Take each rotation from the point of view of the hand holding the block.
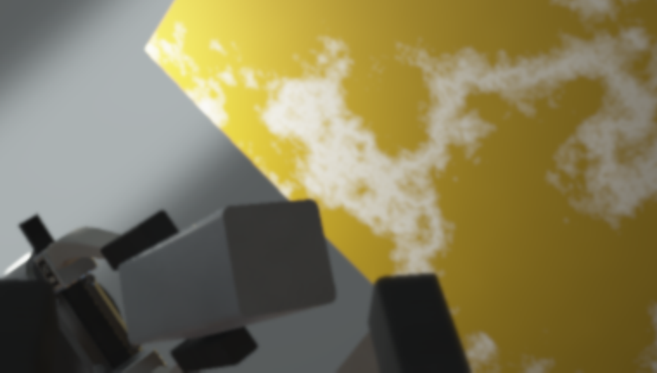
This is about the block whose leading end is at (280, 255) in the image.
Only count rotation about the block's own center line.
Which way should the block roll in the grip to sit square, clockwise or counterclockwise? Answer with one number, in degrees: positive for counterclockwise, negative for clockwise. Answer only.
-27
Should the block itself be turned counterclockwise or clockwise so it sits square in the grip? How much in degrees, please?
27 degrees clockwise
